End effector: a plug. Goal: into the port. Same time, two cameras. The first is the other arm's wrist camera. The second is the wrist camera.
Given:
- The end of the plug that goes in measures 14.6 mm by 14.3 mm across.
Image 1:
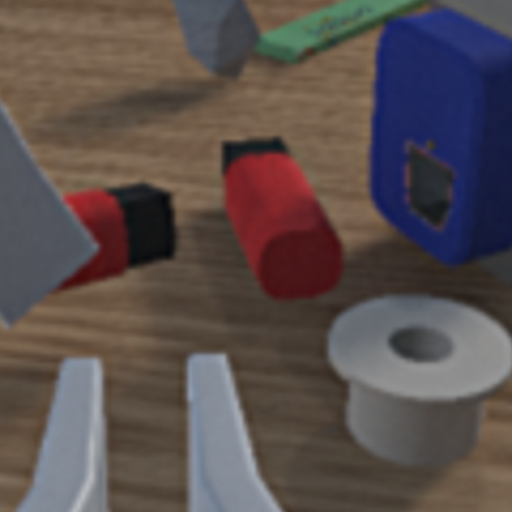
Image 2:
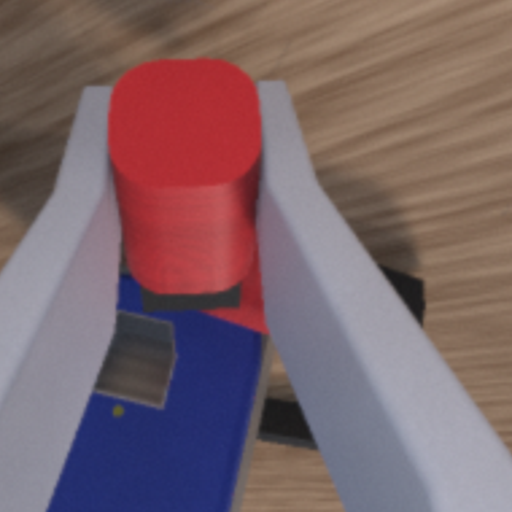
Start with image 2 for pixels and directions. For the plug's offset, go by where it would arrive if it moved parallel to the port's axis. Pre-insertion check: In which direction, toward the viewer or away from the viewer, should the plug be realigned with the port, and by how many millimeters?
Away from the viewer, 6.2 mm

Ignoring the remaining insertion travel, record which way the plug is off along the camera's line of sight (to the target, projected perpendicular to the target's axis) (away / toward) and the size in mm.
Toward, 6.2 mm

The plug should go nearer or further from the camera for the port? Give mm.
Further, 6.2 mm.

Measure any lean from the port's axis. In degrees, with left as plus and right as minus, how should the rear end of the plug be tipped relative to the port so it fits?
+2°

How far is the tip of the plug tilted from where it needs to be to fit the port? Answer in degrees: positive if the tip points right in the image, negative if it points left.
-2°

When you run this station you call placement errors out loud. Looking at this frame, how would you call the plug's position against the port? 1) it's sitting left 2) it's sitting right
2

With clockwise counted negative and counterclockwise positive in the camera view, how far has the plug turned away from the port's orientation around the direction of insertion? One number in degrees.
+16°

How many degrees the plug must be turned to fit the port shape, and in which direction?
16° clockwise
